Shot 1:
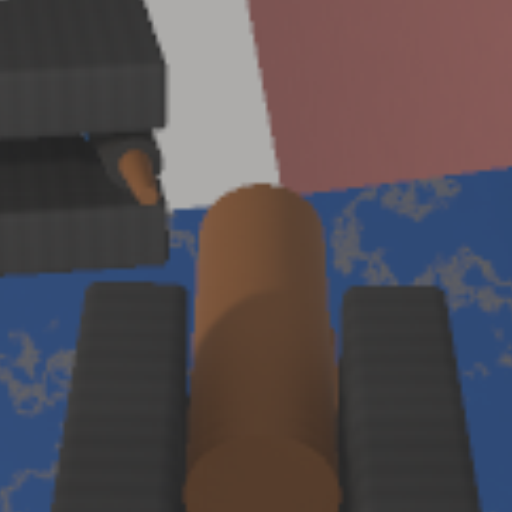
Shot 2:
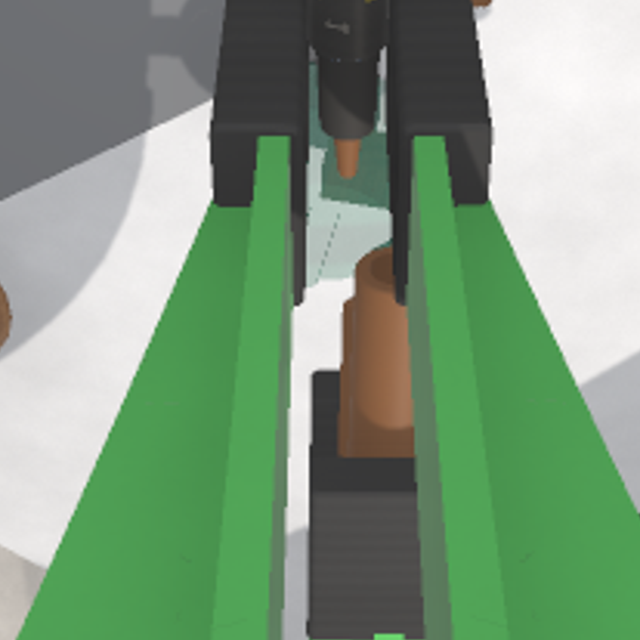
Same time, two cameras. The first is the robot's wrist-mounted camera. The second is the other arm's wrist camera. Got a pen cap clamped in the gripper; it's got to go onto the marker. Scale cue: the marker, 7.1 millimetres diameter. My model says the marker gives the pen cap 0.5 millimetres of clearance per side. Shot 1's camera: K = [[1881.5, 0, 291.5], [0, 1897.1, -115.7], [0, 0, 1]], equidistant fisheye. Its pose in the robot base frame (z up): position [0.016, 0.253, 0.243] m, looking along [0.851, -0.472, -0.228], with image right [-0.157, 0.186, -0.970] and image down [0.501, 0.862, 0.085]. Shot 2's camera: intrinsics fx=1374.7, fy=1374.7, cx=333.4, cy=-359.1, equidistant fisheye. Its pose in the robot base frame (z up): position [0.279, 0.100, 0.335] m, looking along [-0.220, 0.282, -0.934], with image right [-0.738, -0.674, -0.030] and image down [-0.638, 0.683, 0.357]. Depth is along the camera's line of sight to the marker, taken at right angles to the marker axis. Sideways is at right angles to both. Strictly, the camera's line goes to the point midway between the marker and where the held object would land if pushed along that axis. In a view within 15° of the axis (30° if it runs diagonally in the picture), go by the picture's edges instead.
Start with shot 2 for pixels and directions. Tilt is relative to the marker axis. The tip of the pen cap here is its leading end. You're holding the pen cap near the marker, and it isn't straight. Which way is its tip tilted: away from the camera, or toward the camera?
away
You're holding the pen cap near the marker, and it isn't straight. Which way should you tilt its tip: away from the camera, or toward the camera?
toward
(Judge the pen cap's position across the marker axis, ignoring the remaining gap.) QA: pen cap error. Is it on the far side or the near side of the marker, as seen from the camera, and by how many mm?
Far side, 7 mm
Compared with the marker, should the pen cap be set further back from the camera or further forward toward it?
Further forward
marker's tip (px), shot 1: (148, 196)
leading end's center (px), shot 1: (261, 237)
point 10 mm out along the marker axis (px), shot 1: (166, 240)
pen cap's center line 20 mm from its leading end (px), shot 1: (262, 352)
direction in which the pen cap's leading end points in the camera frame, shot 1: [-0.01, -0.32, 0.95]
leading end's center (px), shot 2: (400, 268)
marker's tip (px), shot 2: (347, 172)
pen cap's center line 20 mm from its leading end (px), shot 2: (394, 384)
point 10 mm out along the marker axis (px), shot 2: (346, 230)
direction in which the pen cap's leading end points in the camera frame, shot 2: [0.02, -0.99, -0.13]
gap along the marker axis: 0.024 m
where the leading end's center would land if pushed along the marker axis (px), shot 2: (405, 135)
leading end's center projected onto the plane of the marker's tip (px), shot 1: (207, 131)
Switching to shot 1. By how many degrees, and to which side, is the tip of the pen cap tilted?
13° to the right
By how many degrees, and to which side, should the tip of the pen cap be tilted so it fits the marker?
13° to the left
